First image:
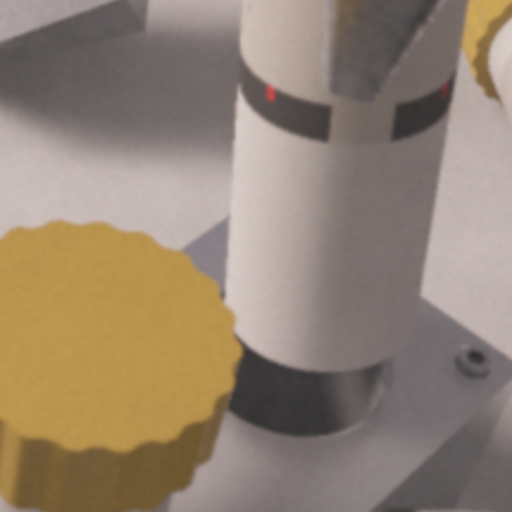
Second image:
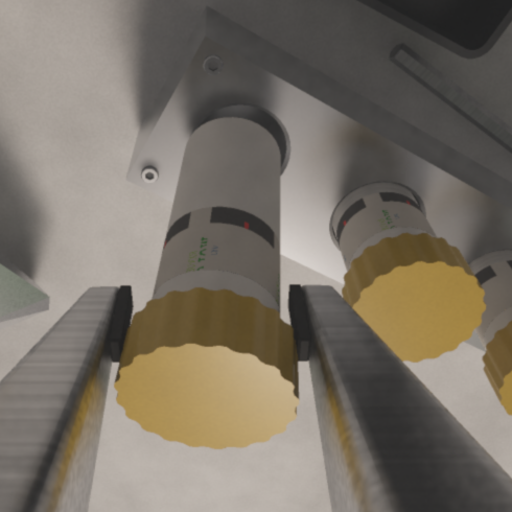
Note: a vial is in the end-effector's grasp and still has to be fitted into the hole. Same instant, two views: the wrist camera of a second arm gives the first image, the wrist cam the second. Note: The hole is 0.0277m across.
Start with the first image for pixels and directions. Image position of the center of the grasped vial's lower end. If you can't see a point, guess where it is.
(319, 313)
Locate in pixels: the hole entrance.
(291, 356)
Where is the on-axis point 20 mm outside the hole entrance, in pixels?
(322, 259)
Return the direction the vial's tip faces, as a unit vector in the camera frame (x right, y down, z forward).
[0.02, 0.76, 0.65]
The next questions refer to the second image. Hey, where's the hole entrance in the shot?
(239, 151)
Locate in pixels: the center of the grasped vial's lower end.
(232, 156)
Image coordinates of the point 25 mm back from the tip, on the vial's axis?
(225, 215)
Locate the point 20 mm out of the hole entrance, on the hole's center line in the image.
(242, 184)
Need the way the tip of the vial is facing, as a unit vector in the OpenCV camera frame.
[0.09, -0.64, 0.76]
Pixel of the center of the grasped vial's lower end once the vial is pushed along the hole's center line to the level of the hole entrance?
(231, 145)
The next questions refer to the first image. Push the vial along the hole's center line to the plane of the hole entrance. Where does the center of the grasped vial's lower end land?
(307, 348)
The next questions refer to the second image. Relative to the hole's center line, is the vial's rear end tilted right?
no
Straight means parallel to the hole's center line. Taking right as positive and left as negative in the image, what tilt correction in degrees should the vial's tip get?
-6°
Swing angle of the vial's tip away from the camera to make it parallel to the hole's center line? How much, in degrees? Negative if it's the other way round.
8
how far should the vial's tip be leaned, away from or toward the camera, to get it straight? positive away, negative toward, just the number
+8°
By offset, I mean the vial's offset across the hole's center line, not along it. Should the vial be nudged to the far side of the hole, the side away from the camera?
Yes
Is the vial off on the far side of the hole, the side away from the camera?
No
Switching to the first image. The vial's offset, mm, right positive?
1.9 mm
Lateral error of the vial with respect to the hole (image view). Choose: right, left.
Right
